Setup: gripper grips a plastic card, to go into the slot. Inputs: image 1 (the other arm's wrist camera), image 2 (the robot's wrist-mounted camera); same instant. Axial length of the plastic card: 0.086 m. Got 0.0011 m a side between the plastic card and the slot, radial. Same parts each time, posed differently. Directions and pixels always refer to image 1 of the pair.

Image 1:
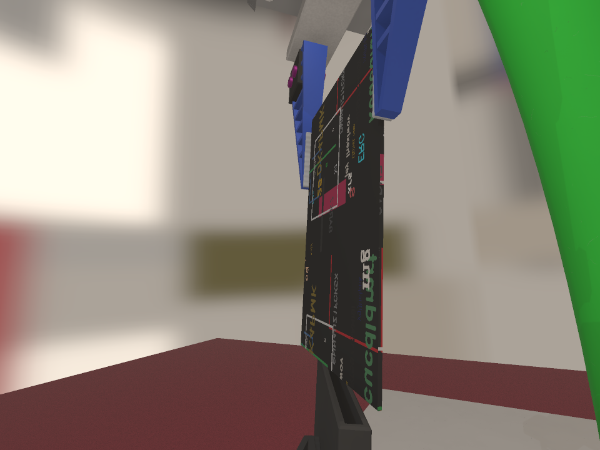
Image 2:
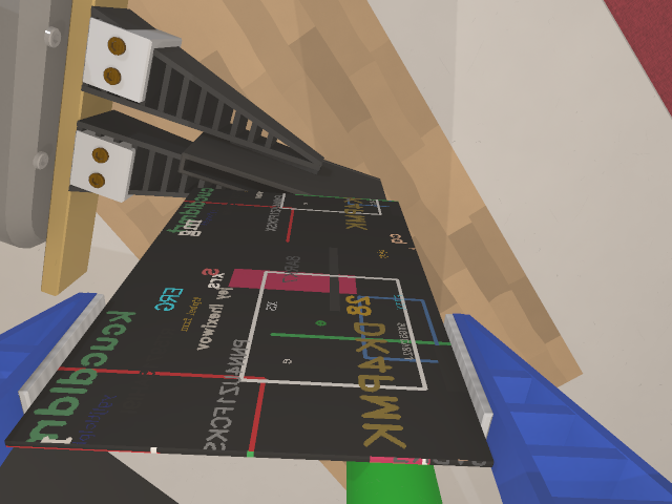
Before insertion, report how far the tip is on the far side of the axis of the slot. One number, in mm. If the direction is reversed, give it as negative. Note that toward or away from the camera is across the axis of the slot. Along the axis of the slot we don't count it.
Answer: +2
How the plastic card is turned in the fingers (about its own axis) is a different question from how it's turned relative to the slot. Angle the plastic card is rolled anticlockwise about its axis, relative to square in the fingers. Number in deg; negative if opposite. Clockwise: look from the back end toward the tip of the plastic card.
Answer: 0
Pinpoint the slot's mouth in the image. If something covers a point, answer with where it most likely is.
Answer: (335, 373)
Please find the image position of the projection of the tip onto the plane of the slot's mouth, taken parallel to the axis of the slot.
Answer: (328, 370)
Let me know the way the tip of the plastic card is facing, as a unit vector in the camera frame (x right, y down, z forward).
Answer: [-0.05, 0.98, -0.17]
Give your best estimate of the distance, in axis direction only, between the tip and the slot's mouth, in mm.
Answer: 1

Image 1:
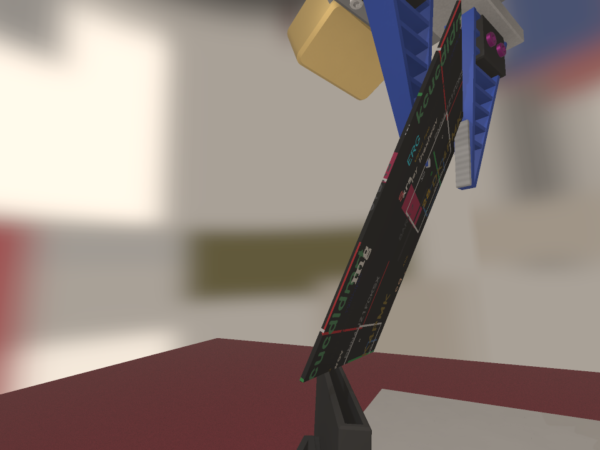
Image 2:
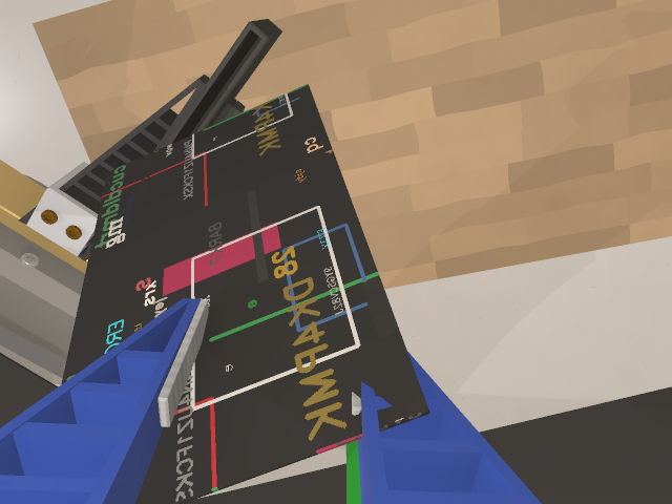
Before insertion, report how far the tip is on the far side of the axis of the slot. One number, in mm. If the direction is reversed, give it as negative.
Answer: +4
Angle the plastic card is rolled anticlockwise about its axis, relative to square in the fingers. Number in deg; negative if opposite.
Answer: +24
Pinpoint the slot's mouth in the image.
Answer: (335, 373)
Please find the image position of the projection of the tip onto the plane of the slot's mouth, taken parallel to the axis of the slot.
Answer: (346, 370)
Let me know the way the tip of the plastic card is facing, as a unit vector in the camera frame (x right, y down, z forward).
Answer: [-0.39, 0.92, -0.05]
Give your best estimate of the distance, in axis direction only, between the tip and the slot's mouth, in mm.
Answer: 2
